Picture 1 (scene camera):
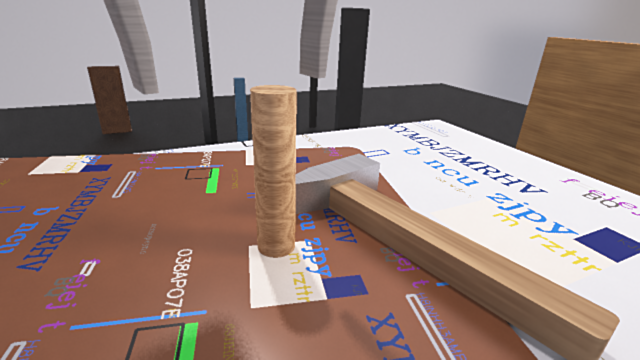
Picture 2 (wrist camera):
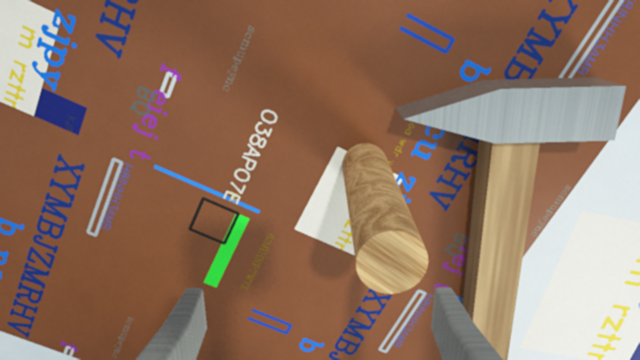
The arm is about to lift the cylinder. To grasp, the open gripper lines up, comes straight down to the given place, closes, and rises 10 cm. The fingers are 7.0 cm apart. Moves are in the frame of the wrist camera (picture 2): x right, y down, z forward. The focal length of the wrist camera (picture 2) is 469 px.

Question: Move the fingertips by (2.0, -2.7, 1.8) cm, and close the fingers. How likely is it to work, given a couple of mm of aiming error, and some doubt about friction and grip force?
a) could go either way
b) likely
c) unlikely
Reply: b

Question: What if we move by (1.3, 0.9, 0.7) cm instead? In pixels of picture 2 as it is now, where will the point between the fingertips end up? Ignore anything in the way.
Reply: (360, 330)

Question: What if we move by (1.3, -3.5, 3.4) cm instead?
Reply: (352, 193)

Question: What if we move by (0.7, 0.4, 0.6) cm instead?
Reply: (341, 316)
